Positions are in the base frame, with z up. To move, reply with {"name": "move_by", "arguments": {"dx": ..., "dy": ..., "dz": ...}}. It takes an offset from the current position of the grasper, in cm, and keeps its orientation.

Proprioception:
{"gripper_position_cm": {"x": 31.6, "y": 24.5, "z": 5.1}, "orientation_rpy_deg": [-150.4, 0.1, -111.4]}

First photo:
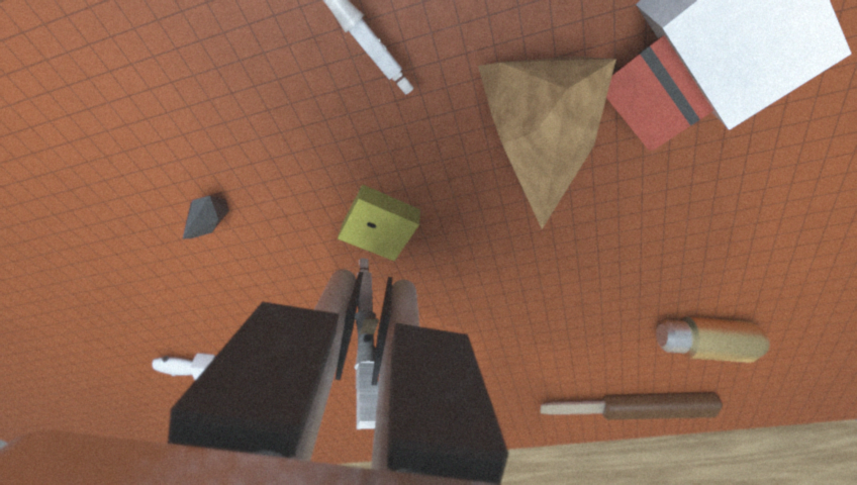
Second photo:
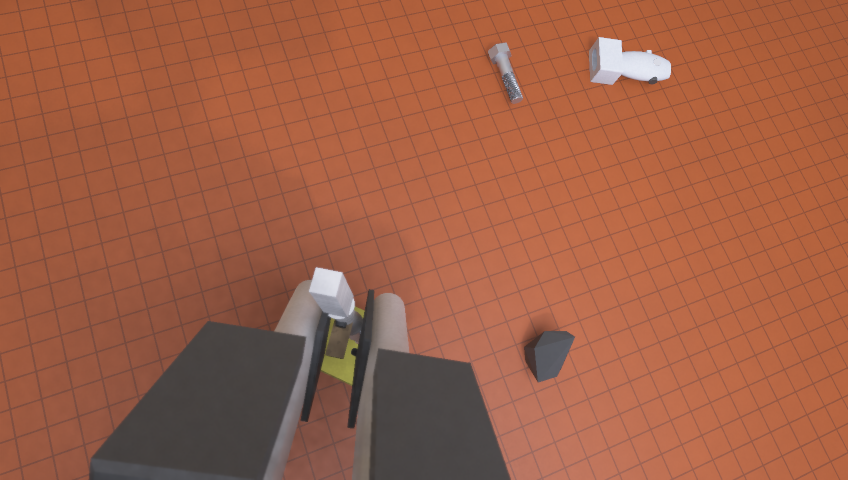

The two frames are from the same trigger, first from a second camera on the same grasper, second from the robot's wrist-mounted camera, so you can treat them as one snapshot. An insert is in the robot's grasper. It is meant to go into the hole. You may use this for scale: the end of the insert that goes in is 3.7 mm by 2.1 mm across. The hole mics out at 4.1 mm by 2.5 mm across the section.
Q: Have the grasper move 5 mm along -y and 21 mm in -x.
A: {"name": "move_by", "arguments": {"dx": -2.1, "dy": -0.5, "dz": 0.0}}
